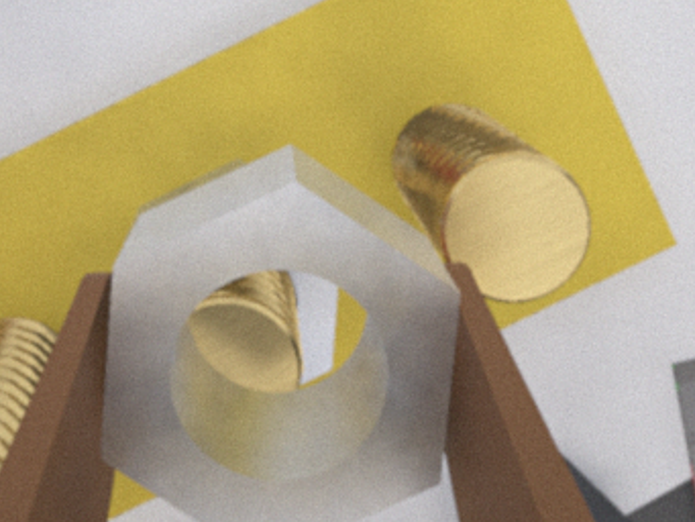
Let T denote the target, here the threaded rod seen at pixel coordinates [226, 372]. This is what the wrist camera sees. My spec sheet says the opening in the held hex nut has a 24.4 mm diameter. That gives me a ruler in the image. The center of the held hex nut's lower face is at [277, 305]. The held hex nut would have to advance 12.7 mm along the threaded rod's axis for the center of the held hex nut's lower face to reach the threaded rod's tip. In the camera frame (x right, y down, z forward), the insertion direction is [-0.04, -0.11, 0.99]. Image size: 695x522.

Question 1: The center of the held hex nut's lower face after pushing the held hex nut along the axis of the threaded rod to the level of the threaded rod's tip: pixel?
[274, 270]
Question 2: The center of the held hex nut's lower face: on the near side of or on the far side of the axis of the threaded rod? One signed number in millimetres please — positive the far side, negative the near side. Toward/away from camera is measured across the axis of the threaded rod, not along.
-15.8
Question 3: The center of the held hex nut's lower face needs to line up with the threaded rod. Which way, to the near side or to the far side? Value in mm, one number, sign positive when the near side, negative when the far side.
-15.8
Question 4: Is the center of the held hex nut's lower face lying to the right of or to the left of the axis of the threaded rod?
right
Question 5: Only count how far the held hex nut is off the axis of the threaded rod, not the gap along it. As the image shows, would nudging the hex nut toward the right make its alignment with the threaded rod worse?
Yes
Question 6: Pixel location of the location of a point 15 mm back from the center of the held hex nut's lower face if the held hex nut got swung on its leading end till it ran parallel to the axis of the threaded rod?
[281, 357]
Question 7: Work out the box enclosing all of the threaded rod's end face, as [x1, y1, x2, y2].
[154, 303, 297, 440]
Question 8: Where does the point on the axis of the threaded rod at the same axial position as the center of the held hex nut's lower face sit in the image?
[223, 417]
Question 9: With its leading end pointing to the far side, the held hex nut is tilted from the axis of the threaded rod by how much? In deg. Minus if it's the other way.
1.1
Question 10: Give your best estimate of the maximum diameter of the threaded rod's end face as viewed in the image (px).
144
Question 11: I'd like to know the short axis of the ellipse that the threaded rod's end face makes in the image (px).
136
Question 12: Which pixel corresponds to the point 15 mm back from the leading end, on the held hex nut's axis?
[278, 355]
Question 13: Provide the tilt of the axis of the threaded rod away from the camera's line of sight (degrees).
26.9
